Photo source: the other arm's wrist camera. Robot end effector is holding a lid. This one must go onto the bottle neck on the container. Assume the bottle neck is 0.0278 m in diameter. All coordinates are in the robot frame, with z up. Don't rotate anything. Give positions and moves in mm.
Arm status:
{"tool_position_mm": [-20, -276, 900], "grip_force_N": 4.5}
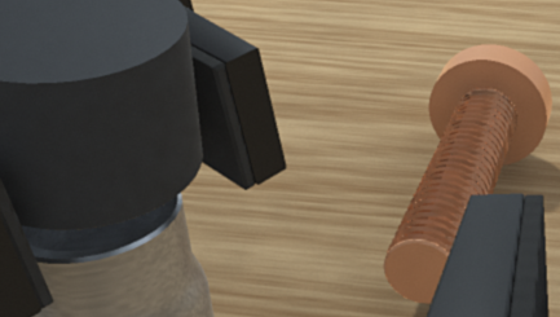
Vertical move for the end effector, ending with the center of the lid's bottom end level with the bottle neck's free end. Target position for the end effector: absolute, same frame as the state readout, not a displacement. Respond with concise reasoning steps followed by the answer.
Now at [-20, -276, 900]
Move by [0, 0, -11]
x: -20 + 0 = -20
y: -276 + 0 = -276
z: 900 - 11 = 889
=> [-20, -276, 889]
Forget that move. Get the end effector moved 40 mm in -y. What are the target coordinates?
[-20, -316, 900]
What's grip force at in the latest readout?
4.5 N
